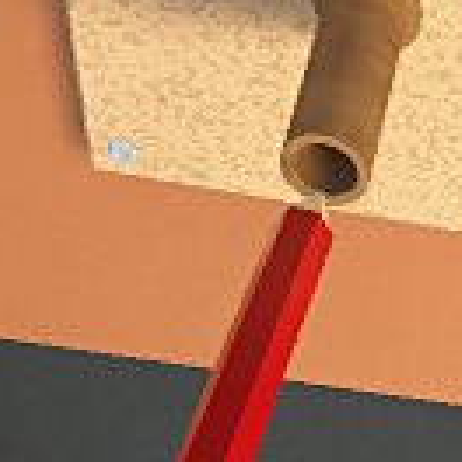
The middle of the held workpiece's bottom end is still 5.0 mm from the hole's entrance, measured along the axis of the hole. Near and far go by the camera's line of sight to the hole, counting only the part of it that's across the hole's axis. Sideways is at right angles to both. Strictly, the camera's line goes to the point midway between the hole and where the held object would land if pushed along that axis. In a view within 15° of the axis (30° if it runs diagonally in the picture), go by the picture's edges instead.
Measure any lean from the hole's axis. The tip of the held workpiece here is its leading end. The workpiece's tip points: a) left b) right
b
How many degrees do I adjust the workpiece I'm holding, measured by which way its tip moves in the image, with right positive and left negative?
-3°
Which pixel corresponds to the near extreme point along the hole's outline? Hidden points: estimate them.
(331, 147)
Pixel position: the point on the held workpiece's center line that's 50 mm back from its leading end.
(230, 419)
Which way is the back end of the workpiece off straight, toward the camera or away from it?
Toward the camera, by 6°.
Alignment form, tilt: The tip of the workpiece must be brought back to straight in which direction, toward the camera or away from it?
The tip must be brought back 6° toward the camera.
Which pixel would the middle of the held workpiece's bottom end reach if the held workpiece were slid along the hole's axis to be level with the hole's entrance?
(324, 170)
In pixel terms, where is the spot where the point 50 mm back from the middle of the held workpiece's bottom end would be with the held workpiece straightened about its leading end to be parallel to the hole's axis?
(249, 461)
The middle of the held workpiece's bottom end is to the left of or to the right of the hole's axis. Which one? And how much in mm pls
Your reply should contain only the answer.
0 mm
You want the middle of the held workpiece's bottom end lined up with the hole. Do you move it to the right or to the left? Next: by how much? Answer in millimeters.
0 mm
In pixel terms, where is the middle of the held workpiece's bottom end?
(318, 193)
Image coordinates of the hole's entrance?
(325, 171)
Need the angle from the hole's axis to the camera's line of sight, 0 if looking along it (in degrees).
39 degrees
